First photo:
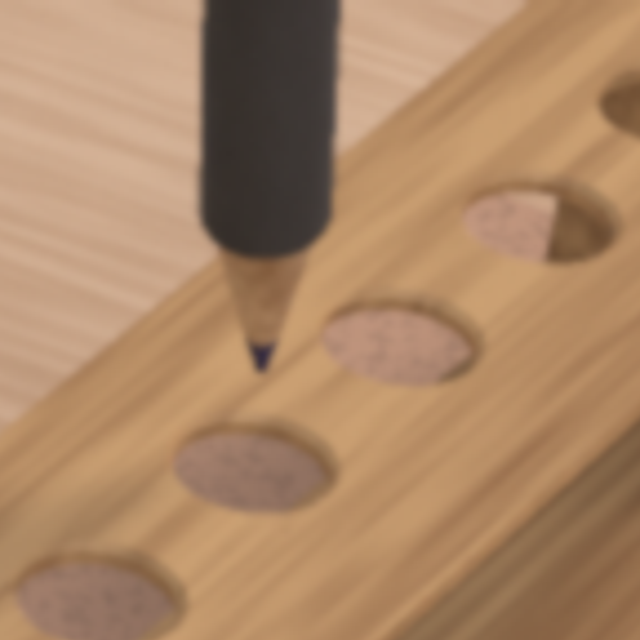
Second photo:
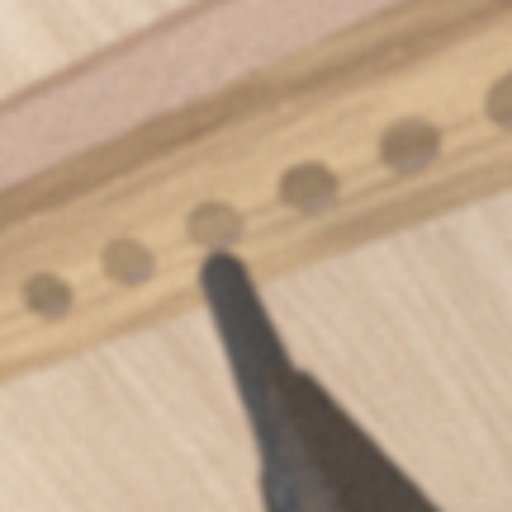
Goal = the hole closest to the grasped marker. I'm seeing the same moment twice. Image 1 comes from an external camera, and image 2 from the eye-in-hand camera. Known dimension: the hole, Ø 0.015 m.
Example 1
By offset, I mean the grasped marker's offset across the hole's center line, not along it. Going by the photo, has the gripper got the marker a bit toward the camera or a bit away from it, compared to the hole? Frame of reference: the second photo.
A bit away from the camera, 1.4 mm.

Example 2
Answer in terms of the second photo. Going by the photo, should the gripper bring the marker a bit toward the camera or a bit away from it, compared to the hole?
A bit toward the camera, 1.4 mm.

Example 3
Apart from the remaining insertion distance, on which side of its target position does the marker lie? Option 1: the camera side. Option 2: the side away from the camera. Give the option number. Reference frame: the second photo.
2

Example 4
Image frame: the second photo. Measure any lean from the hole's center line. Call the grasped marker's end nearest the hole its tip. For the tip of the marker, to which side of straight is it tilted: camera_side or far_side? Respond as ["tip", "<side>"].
["tip", "far_side"]

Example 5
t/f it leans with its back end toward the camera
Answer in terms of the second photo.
true

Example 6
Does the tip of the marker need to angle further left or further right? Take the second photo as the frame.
Further right
